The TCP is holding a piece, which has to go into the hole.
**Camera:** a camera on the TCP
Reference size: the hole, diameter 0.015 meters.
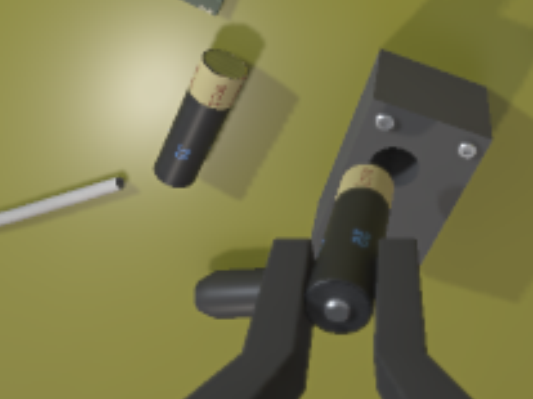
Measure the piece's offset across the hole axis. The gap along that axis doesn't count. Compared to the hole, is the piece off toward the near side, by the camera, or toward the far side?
Toward the near side, 5.9 mm.
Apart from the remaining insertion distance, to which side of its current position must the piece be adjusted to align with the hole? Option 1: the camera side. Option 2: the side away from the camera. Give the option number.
2
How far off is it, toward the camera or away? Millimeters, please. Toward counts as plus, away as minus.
+5.9 mm
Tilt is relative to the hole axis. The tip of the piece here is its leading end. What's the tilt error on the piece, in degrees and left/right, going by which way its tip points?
3° right
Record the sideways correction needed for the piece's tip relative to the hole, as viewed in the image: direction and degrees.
Left, 3°
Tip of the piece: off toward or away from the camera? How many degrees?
Away, 10°
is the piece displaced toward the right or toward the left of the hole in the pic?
toward the left
